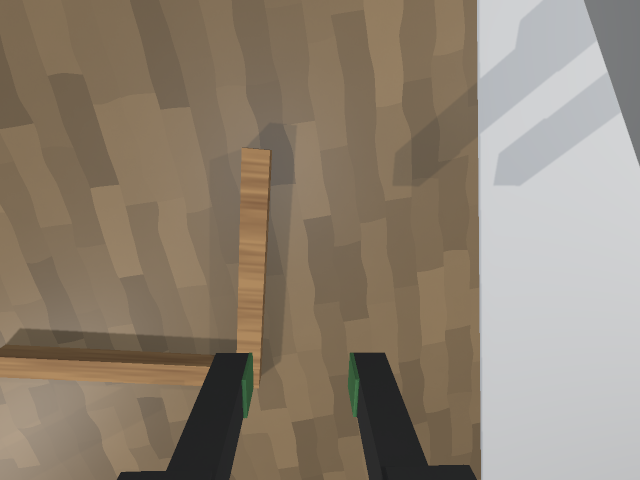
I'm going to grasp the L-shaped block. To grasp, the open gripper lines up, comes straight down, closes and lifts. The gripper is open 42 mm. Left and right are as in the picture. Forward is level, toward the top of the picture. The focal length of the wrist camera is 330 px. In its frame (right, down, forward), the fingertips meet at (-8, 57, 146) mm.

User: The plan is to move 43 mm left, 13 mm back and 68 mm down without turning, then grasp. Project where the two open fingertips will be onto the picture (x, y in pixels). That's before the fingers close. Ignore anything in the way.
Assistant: (202, 319) and (268, 319)

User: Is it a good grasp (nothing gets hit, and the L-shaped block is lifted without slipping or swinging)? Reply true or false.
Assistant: true

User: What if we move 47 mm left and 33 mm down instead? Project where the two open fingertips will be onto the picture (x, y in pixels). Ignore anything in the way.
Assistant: (173, 331) and (254, 331)

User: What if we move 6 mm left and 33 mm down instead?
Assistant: (250, 329) and (328, 330)

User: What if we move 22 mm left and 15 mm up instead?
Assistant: (191, 397) and (299, 396)

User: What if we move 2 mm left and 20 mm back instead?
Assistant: (251, 407) and (343, 406)
